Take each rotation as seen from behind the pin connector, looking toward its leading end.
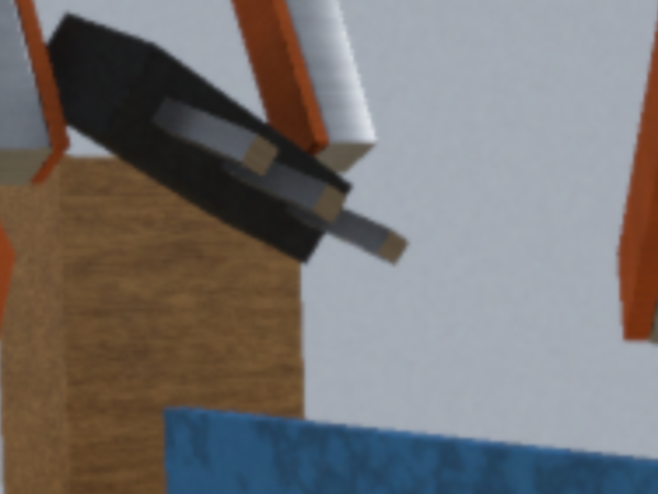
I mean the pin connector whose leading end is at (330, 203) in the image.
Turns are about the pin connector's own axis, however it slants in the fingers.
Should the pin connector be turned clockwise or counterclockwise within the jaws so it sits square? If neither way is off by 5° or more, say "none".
clockwise

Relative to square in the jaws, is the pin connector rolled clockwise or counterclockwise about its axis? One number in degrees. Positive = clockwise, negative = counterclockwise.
-31
